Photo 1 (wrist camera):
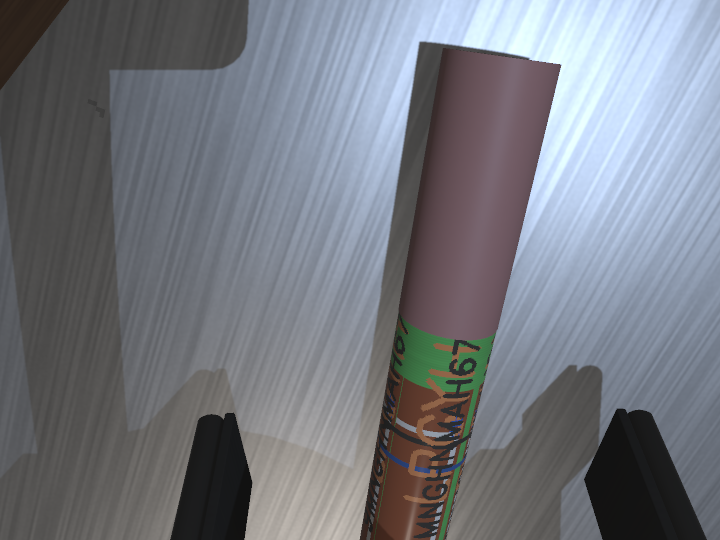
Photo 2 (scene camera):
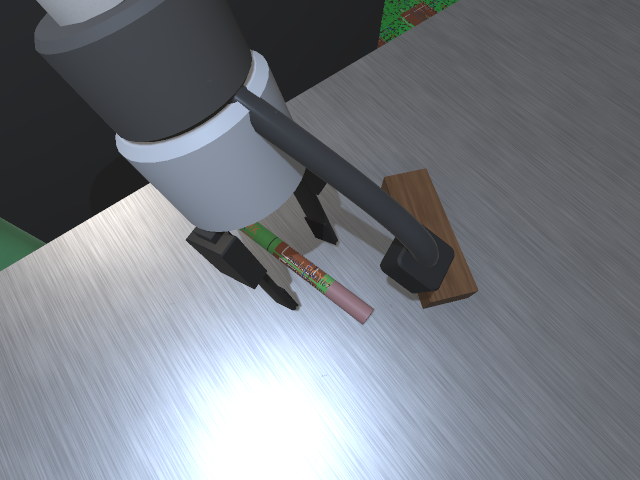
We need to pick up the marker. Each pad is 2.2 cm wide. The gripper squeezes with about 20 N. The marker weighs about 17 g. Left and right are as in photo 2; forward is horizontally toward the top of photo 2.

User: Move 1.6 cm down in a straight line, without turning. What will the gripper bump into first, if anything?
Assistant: The table
